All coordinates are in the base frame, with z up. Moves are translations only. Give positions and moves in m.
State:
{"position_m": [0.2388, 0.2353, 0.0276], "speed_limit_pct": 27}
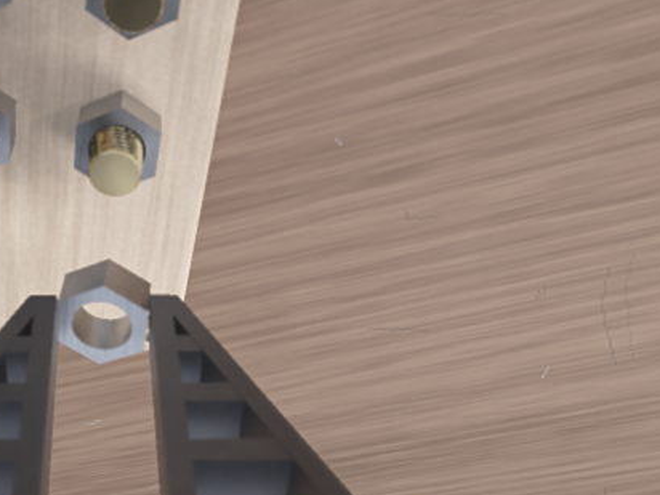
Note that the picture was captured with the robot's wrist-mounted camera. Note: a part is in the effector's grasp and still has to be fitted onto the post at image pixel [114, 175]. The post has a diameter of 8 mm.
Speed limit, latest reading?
27%
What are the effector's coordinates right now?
[0.2388, 0.2353, 0.0276]
